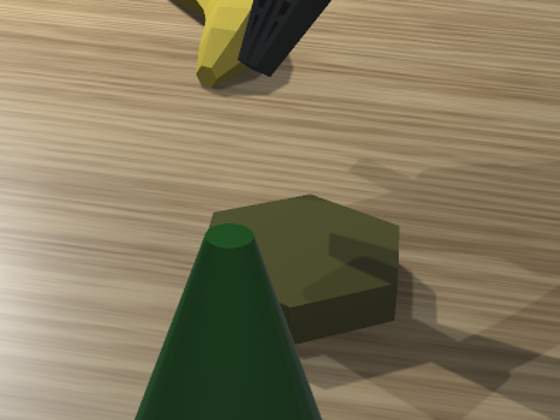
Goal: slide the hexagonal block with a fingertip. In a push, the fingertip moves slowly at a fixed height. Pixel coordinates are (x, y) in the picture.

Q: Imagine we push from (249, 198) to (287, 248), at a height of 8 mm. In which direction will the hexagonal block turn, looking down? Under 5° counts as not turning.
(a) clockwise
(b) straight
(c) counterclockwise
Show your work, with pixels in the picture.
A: In the picture, it goes mostly down.
The center of mass is at (300, 264).
The push's line passes through the center of mass.
Pushing down, through the center of mass, slides it with almost no turn.
Answer: b
